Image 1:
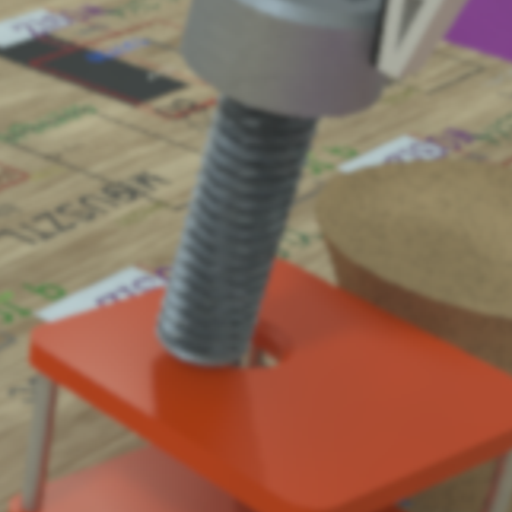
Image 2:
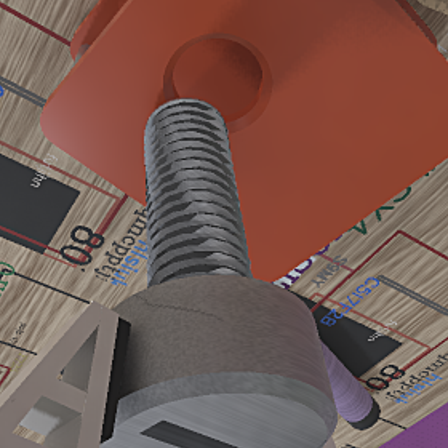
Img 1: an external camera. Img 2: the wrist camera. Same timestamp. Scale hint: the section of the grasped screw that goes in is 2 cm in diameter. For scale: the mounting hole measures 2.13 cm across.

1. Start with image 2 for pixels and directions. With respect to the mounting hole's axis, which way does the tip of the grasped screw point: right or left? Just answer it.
left
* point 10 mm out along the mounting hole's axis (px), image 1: (243, 296)
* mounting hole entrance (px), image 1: (235, 339)
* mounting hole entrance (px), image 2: (217, 87)
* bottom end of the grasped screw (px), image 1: (200, 340)
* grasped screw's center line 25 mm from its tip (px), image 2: (192, 203)
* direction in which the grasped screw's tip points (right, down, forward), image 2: [-0.10, -0.74, 0.66]

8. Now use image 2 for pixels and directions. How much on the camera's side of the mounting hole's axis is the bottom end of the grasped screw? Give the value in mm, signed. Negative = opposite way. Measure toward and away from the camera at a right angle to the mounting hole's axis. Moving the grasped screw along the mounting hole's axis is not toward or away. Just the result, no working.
-9.8

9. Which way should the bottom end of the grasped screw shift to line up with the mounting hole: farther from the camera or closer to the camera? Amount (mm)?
9.8 mm closer

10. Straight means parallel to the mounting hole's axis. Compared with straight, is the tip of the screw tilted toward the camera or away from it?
The tip is tilted 6° toward the camera.

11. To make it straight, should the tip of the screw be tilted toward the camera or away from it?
The tip should be tilted 6° away from the camera.
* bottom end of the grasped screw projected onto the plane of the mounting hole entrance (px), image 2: (186, 124)
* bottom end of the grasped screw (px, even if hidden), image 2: (185, 131)
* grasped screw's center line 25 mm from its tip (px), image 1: (231, 235)
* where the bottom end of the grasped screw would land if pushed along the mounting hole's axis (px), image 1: (197, 355)
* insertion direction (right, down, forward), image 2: [-0.02, -0.67, 0.74]

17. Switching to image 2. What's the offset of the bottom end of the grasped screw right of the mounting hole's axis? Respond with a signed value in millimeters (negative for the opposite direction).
-7.4

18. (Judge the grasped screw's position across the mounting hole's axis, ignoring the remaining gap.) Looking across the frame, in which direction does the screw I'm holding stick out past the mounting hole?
To the left.
